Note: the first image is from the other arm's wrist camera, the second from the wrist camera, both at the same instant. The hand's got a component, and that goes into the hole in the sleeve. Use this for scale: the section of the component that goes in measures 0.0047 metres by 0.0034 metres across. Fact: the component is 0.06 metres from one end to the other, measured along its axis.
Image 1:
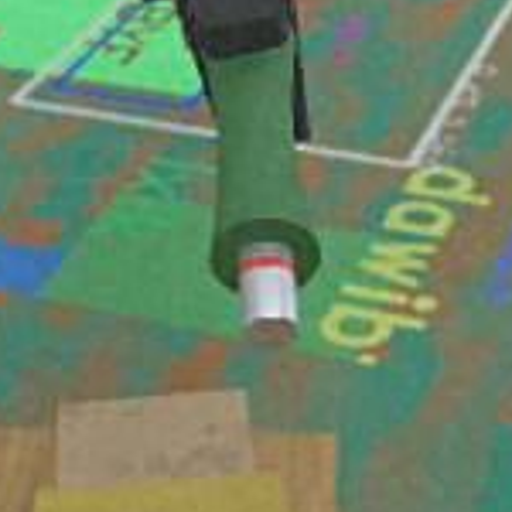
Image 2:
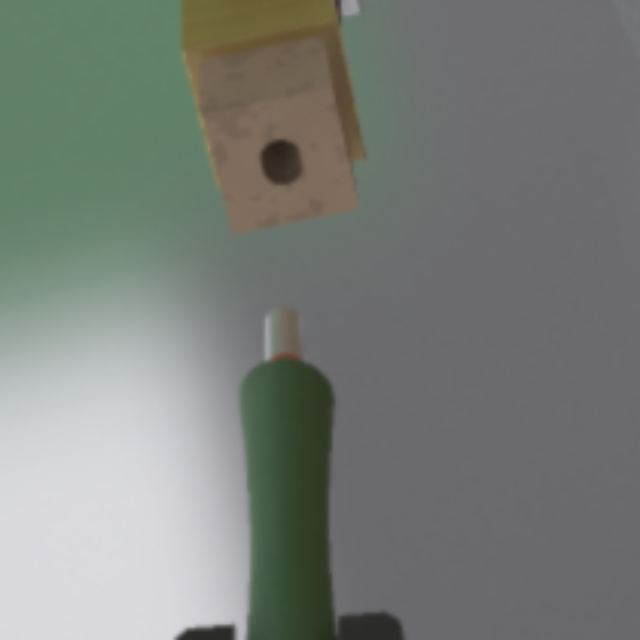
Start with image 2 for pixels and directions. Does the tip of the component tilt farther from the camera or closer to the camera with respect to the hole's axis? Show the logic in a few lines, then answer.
If it were straight, the component would be seen about 37° from end-on
It's seen about 41° from end-on
Its rear end leans 41 - 37 = 4° farther from the camera, so its tip points closer to the camera
So: closer
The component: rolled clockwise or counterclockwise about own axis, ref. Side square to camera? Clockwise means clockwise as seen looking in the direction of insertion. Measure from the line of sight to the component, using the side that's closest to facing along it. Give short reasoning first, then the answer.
Across its tip, its midline runs from [267, 328] to [303, 322]
Square to the camera, that would run from [266, 325] to [303, 325]
So it's rolled about 10° counterclockwise
So: counterclockwise
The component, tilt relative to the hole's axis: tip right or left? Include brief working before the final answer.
Tip at [285, 325]
30 mm back along its center line: [290, 586]
If it were straight, that would be at [307, 567]
The difference has a component of 18.8 px left
At about 13.02 px/mm, that's 18.8 / 13.02 = 1.4 mm
Its rear end leans asin(1.4 / 30) = 3° that way, so its tip points right
So: right
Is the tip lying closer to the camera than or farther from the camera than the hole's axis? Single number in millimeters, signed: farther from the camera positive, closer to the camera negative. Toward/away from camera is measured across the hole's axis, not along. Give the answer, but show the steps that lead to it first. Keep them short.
Image 2: tip at [285, 325], hole at [281, 162]
Image 1: tip at [271, 332], hole at [156, 464]
Let g be the gap along the axis, d the offset away from image 2's camera, and s the offset to the right in image 2
s ≈ -1.2 mm
In image 2 it looks 14.9 mm out along the axis: 0.53 g + 0.85 d + 0.01 s = 14.9
In image 1 it looks 10.0 mm across the axis (right is positive): 0.99 d + 0.12 s = 10.0
Solving: g = 11.7 mm, d = 10.2 mm
So: 10.2
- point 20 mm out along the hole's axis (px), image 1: [144, 305]
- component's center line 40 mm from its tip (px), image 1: [249, 66]
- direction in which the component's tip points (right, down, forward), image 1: [0.01, 0.44, -0.90]
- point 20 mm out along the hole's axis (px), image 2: [294, 287]
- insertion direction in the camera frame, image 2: [-0.05, -0.41, 0.91]
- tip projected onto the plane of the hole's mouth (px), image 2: [278, 252]
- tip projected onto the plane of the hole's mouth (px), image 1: [287, 427]
